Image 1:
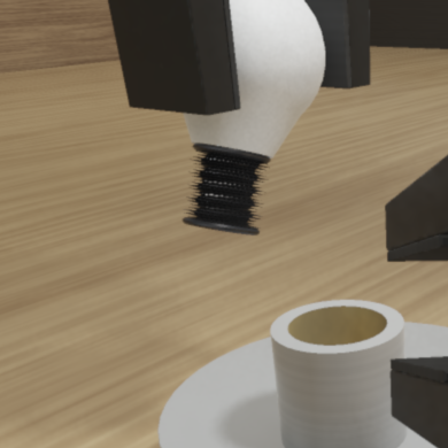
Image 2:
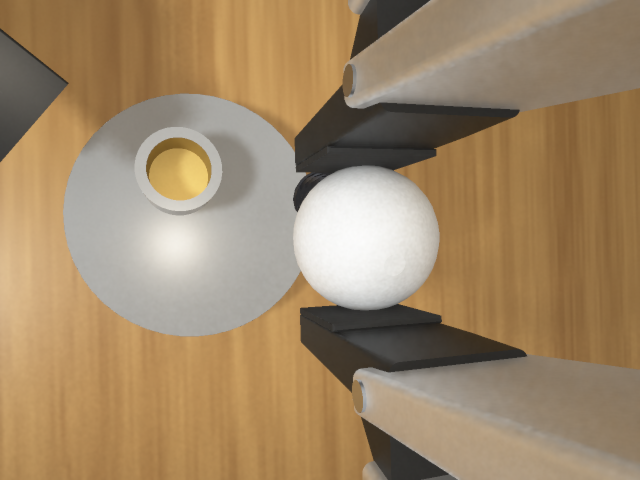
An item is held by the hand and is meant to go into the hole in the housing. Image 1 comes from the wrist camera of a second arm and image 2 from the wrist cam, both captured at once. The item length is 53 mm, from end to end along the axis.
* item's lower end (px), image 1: (221, 229)
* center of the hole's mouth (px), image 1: (337, 324)
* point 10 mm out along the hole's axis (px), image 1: (334, 273)
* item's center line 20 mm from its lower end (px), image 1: (234, 136)
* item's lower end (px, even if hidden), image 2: (320, 196)
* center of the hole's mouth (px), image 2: (179, 168)
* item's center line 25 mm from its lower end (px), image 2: (348, 222)
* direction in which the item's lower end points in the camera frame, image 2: [-0.28, -0.33, 0.90]
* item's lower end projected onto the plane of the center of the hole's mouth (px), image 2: (311, 199)
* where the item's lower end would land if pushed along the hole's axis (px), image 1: (226, 272)
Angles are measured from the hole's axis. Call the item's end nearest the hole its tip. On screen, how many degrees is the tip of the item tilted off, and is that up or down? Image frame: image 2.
20°, up
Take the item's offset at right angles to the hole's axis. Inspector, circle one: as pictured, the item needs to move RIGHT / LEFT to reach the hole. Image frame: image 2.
Left
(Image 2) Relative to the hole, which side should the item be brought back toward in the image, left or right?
Left
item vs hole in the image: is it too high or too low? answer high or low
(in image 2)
low
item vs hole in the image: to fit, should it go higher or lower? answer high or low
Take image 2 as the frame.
high
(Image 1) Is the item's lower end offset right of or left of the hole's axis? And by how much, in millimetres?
21 mm left
